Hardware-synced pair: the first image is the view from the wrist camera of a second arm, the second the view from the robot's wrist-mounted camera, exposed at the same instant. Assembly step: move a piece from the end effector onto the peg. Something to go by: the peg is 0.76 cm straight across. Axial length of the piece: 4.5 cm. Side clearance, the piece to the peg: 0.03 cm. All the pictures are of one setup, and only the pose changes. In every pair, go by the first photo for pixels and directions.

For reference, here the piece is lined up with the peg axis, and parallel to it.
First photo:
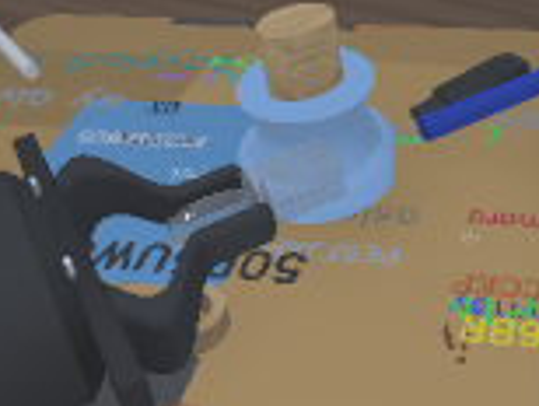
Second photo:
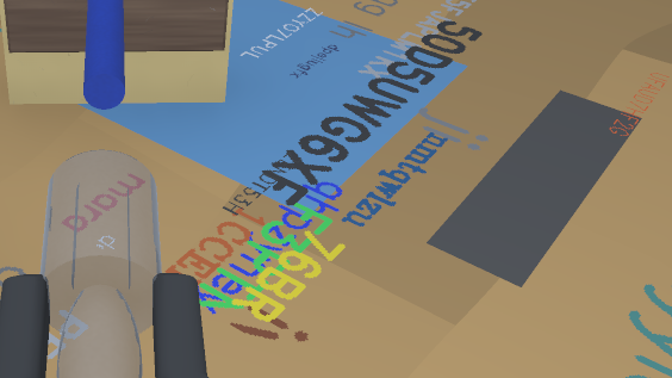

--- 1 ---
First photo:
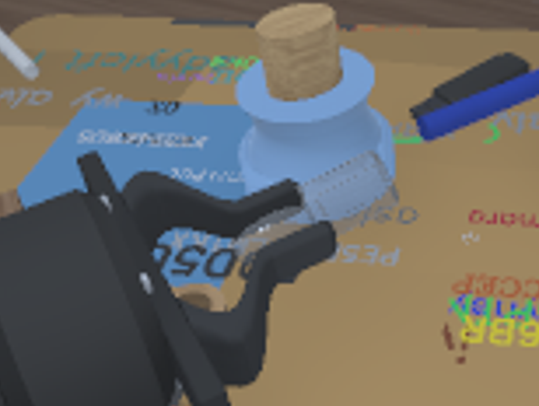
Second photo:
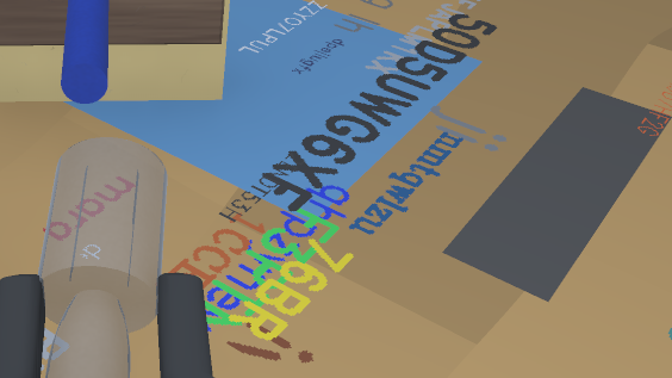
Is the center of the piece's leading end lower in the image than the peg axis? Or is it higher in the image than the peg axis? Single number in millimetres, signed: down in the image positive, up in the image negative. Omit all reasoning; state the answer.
+7.9
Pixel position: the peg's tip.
[423, 129]
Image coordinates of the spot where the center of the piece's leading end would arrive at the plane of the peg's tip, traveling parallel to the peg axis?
[432, 155]
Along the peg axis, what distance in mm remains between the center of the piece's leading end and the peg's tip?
15.4 mm

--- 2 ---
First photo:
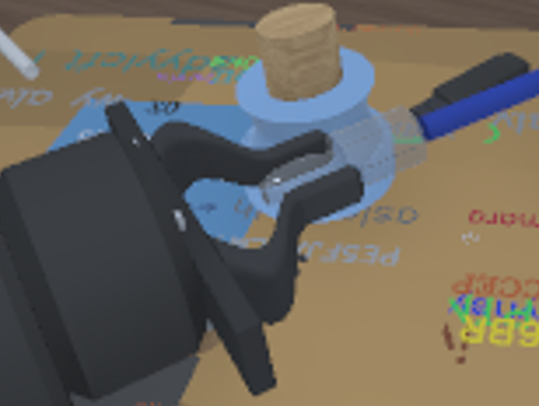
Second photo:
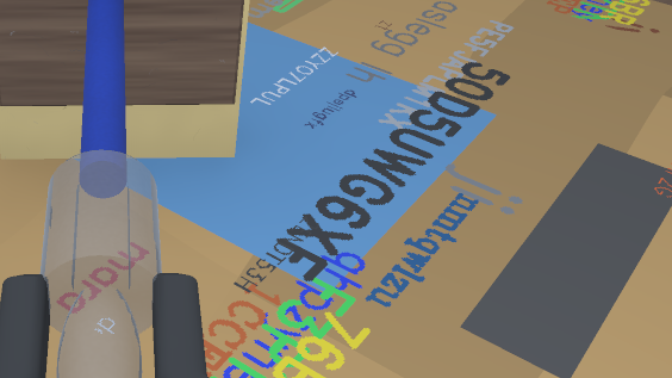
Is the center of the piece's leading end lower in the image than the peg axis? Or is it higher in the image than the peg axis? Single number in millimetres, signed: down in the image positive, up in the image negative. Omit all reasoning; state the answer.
-0.2
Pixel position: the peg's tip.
[423, 129]
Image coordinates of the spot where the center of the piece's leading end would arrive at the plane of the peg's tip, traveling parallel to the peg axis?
[423, 129]
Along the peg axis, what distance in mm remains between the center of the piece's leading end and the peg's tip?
3.6 mm

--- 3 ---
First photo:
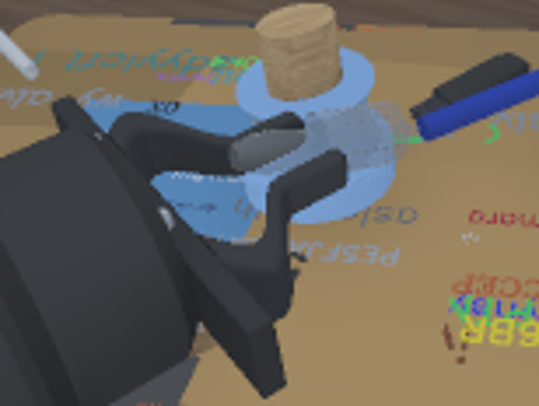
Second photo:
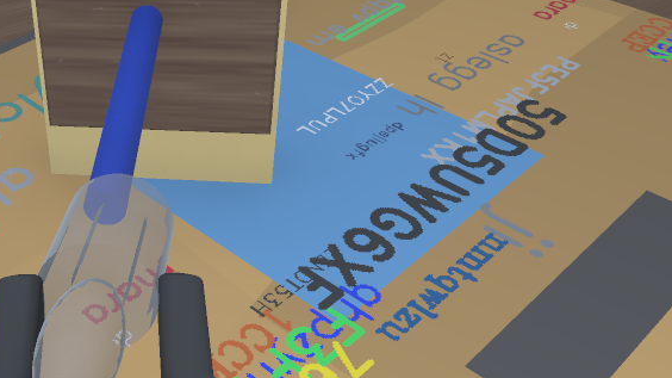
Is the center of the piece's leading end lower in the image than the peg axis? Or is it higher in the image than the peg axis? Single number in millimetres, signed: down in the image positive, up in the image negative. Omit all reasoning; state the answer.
-2.8
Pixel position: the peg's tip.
[423, 129]
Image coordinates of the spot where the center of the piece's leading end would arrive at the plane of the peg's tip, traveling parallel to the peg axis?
[430, 116]
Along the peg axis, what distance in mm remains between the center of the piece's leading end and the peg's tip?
11.8 mm

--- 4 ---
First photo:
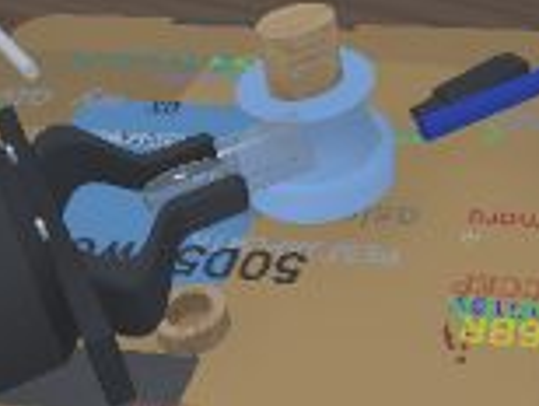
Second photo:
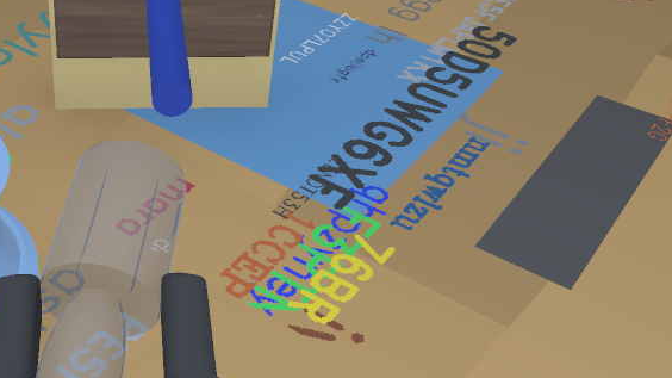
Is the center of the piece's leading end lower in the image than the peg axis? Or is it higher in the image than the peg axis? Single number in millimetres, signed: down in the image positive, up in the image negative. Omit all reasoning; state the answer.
-10.0
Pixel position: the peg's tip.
[423, 129]
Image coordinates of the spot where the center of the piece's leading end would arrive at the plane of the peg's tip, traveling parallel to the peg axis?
[407, 98]
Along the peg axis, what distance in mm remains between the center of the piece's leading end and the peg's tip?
31.9 mm
